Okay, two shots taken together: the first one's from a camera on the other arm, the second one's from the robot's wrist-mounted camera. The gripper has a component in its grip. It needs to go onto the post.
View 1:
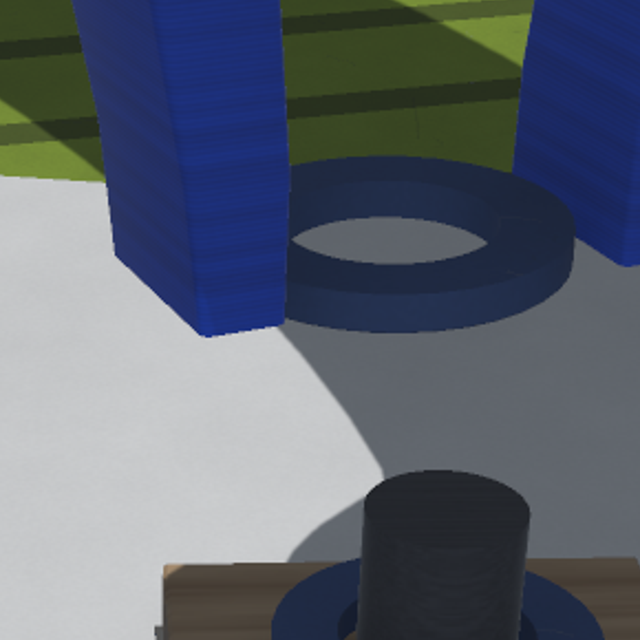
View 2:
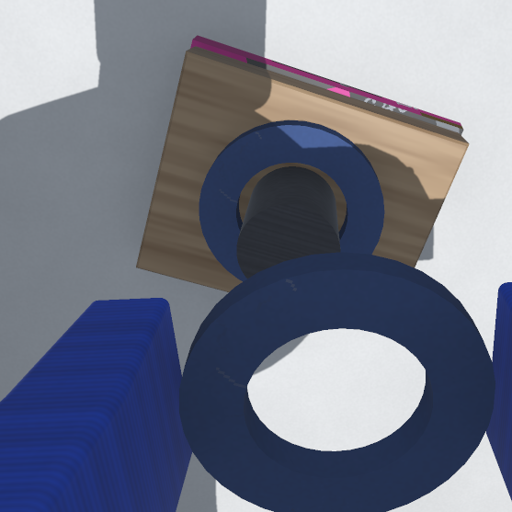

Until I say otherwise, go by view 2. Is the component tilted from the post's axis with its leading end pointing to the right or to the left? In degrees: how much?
Left, 1°

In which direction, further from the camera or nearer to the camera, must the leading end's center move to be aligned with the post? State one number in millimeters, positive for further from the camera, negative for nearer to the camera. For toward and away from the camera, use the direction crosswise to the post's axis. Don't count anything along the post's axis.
-3

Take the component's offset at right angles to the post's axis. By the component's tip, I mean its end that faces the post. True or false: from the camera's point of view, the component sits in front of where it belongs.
False

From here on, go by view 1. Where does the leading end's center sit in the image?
(388, 258)

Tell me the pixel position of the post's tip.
(446, 508)

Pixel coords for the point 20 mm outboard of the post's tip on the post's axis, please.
(459, 349)

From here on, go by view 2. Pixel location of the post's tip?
(288, 252)

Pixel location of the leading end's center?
(337, 383)

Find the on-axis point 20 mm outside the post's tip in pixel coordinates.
(282, 316)

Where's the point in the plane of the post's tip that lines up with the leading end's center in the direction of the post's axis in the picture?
(330, 268)

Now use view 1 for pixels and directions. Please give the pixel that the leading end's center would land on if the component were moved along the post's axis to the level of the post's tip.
(373, 506)

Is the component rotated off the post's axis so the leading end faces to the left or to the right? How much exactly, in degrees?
Right, 1°
